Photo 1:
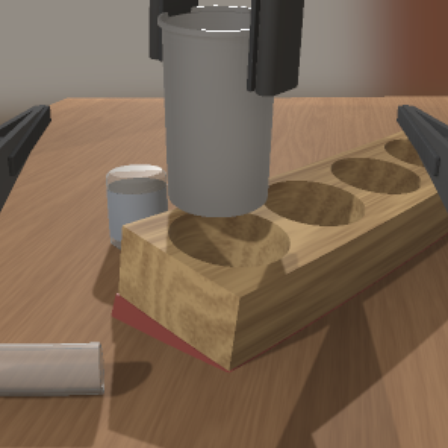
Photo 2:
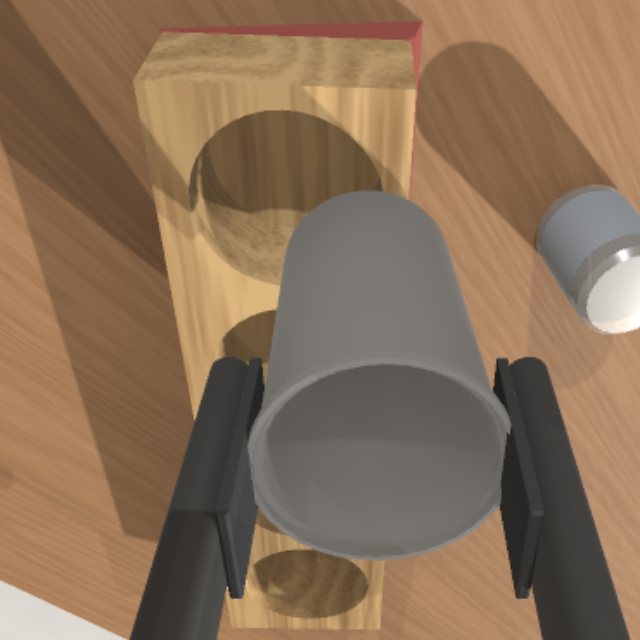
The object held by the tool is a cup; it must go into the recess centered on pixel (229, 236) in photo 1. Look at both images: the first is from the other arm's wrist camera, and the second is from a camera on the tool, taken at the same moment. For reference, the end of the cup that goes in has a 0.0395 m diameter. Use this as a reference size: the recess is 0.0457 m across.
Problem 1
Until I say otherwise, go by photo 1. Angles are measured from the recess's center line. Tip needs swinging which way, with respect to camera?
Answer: Toward the camera.
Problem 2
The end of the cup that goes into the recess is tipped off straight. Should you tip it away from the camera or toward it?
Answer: toward
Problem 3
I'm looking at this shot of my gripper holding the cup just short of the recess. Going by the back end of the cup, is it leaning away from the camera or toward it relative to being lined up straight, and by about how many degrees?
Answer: Toward the camera, 3°
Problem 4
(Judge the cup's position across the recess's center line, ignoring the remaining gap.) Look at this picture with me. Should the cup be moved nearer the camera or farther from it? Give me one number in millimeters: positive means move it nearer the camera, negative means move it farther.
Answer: +22 mm
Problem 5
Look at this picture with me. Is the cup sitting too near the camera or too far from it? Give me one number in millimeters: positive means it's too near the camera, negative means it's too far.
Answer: -22 mm
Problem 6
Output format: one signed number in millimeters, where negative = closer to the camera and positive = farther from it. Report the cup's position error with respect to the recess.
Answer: 22
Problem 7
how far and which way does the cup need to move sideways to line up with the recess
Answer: 6 mm right
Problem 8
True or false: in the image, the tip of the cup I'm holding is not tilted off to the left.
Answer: True
